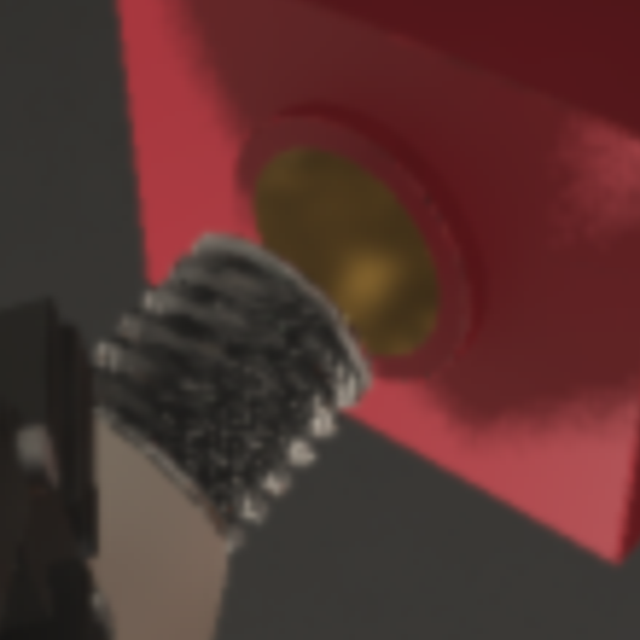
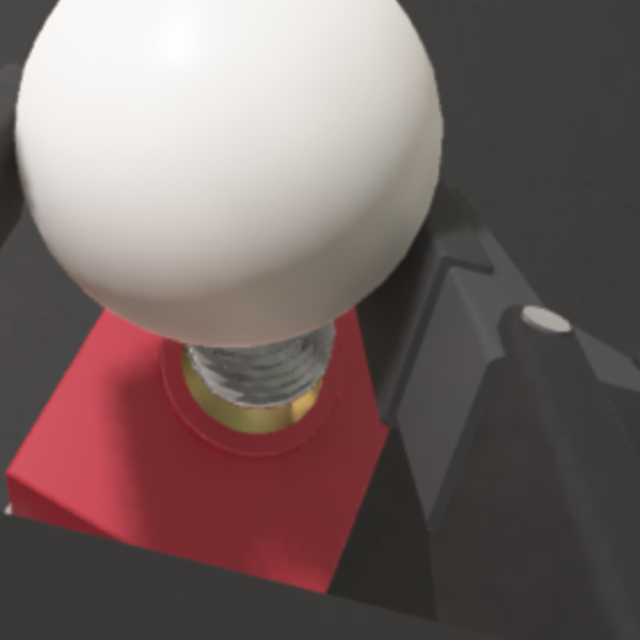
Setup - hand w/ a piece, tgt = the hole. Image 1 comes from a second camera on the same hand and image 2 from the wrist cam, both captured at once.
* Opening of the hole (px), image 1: (343, 254)
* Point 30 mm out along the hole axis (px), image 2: (289, 302)
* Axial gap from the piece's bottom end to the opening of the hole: 11.1 mm
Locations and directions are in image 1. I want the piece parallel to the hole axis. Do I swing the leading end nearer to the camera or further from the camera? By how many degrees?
15.0 degrees further
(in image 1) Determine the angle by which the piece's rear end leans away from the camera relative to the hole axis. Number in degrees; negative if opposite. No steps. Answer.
15.0
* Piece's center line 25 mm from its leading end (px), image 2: (249, 268)
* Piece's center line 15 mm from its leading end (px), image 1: (200, 408)
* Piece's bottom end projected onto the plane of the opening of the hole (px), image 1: (350, 260)
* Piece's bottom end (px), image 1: (287, 309)
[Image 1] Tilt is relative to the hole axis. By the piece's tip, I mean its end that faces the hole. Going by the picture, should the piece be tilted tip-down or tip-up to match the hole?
tip-down
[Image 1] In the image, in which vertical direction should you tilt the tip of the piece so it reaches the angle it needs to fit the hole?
Down
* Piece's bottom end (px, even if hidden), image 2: (261, 343)
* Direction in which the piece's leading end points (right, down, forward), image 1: [0.66, -0.73, 0.19]
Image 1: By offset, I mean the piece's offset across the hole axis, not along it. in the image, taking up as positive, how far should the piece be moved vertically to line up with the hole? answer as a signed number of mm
+1.0 mm
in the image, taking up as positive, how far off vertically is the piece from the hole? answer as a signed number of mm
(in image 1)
-1.0 mm
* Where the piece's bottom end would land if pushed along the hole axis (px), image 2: (249, 361)
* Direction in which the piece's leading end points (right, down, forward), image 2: [0.12, 0.65, 0.75]
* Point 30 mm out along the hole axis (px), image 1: (163, 393)
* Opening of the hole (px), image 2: (253, 358)
